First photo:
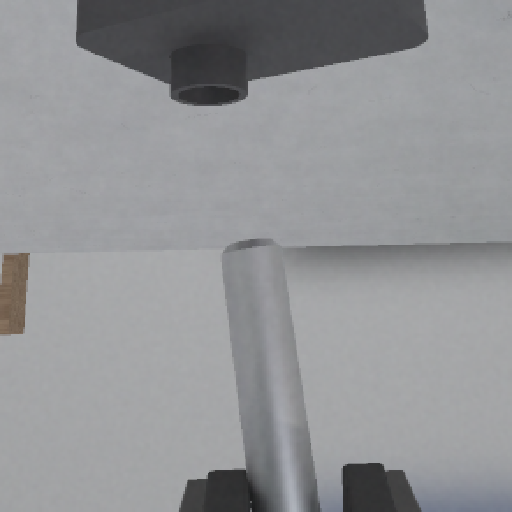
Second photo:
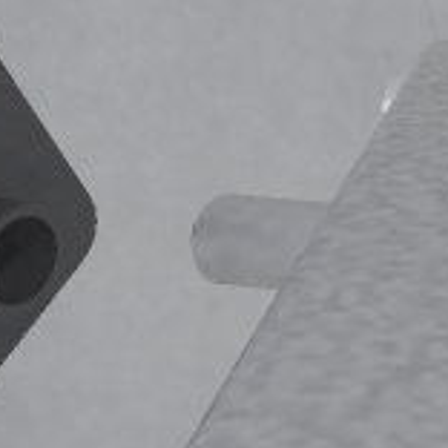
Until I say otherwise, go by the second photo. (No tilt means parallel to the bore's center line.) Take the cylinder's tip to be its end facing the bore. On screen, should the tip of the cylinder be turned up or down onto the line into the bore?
up

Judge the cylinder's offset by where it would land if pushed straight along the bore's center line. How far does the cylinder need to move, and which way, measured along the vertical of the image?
7.4 mm toward the bottom

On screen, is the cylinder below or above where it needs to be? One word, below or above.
above

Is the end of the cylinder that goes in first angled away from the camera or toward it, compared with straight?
away
